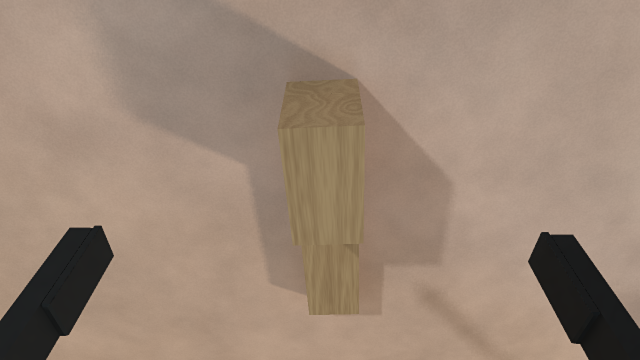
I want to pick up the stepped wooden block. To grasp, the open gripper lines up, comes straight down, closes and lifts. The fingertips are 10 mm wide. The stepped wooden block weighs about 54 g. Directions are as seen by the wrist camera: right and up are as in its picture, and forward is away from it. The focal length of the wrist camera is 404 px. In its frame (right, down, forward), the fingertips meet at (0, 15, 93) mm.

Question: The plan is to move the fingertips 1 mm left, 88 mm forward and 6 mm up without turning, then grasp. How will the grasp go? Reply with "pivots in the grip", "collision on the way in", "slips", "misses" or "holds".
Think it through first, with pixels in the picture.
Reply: Open fingertips: (208, 198) and (426, 201)
Their height above the table: 14 mm
Way in: clear.
The fingers overlap it by 25 mm from their tips.
Width at the pads: 28 mm
Once gripped, the pads press on it head-on.
Weight: about 54 g
Center of mass: (327, 200), 2 mm horizontally from the middle of where it's gripped
The pads can hold that.
Answer: holds

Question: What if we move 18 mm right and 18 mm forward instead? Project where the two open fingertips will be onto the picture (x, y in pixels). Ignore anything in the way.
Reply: (207, 230) and (564, 235)

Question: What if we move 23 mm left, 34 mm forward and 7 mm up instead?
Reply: (94, 202) and (404, 207)

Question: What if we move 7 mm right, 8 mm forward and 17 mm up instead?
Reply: (153, 169) and (543, 175)

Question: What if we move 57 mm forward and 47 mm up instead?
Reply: (189, 90) and (452, 93)

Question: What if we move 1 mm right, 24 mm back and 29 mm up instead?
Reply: (44, 91) and (615, 98)

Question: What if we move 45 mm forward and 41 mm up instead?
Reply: (177, 101) and (463, 104)

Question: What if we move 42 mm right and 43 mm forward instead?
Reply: (298, 221) and (589, 225)
